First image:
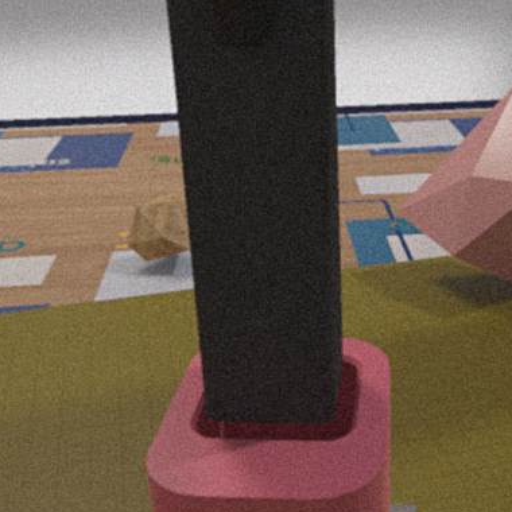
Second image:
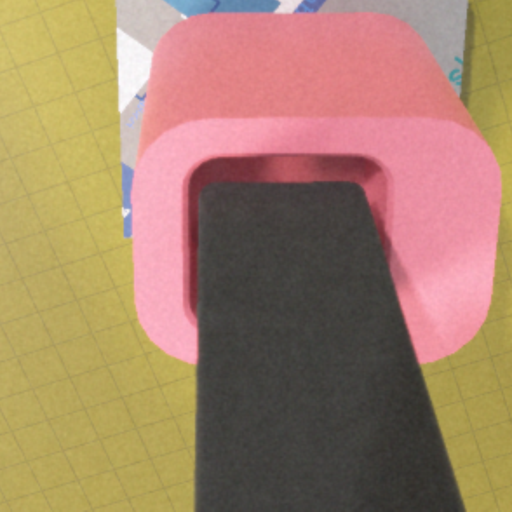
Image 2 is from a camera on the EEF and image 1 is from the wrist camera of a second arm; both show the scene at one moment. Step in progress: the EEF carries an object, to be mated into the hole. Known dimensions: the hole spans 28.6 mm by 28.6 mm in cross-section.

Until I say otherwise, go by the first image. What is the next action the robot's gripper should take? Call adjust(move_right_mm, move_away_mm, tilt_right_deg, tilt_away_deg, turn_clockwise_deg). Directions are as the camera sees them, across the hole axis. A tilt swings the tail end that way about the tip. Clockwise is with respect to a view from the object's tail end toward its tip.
adjust(0.5, -1.0, 0, 0, 0)
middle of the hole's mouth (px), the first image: (280, 392)
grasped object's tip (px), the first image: (278, 389)
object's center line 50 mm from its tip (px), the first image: (263, 137)
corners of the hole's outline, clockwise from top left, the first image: (222, 354), (359, 356), (349, 439), (188, 435)
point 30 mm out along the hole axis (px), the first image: (272, 248)
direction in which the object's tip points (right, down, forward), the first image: [0.01, 0.93, 0.38]
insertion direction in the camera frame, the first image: [0.01, 0.93, 0.38]
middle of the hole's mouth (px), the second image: (286, 248)
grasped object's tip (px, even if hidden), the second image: (280, 252)
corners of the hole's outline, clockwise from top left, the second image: (187, 159), (390, 158), (380, 332), (189, 333)
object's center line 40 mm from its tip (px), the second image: (306, 444)
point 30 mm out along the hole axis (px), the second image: (305, 380)
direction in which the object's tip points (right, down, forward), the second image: [-0.01, -0.32, 0.95]
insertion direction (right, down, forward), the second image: [-0.01, -0.32, 0.95]
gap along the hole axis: 0.2 mm
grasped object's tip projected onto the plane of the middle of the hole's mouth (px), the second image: (280, 252)
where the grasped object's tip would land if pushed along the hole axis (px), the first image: (278, 390)
